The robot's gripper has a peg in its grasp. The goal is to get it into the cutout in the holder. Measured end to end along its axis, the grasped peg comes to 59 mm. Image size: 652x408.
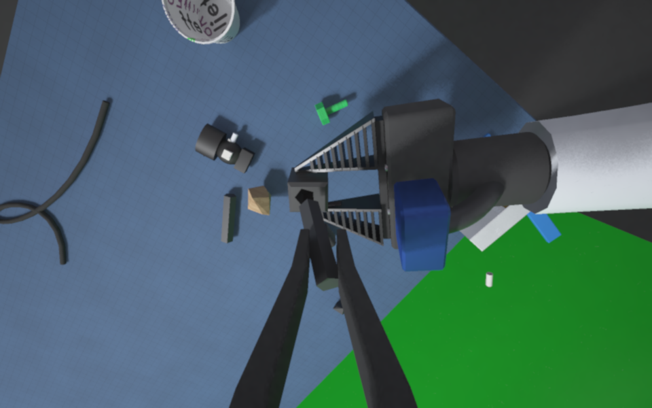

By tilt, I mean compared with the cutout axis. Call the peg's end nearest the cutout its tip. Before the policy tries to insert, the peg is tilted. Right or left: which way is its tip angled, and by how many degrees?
Left, 14.4 degrees
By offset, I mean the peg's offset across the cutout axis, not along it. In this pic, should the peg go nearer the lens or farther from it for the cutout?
Farther
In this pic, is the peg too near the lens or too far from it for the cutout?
Too near
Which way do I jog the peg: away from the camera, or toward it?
away
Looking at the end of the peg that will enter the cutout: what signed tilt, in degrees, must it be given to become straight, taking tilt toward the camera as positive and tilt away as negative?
-14.0°
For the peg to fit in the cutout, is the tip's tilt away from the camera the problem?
No
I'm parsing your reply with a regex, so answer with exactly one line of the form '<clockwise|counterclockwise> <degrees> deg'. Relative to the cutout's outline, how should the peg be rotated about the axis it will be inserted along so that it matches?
counterclockwise 7.8 deg
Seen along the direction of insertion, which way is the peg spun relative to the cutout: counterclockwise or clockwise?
It's spun clockwise.
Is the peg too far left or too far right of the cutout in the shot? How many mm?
Right, 3 mm
